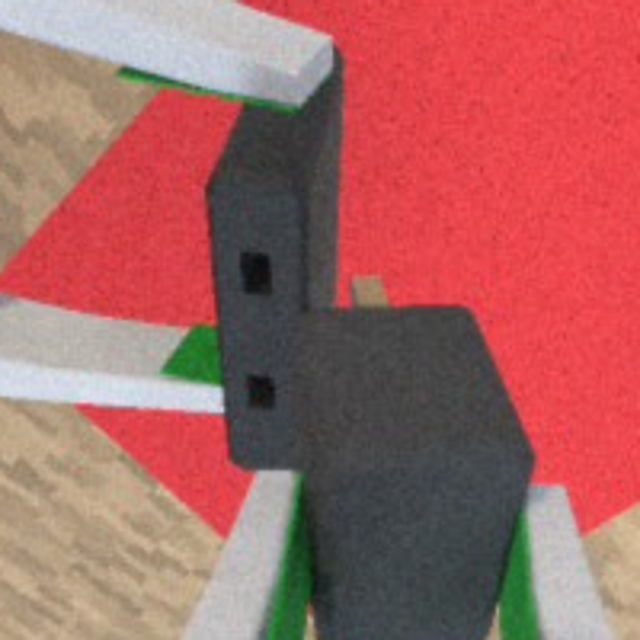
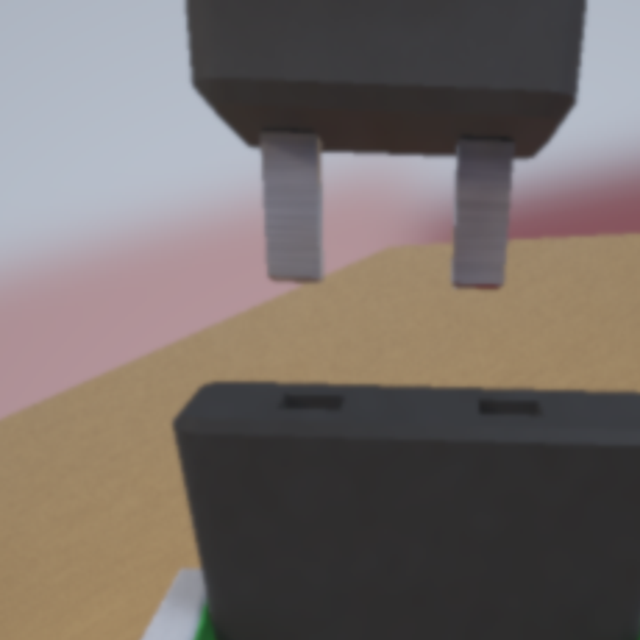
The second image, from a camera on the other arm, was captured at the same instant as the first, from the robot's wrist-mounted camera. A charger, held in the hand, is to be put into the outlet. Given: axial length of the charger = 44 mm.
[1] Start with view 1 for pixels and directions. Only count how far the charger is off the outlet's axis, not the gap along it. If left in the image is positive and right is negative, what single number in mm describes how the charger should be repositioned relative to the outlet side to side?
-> +16 mm
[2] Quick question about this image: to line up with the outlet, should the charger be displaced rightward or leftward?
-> It should be displaced leftward.
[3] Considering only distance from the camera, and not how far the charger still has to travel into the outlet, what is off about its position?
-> It is too close to the camera
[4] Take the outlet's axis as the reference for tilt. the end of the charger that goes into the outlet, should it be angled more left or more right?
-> right
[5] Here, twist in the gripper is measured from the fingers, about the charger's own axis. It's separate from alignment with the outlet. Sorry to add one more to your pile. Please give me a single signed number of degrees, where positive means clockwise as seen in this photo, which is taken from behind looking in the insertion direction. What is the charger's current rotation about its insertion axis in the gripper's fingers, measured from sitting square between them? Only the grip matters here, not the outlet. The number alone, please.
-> 3
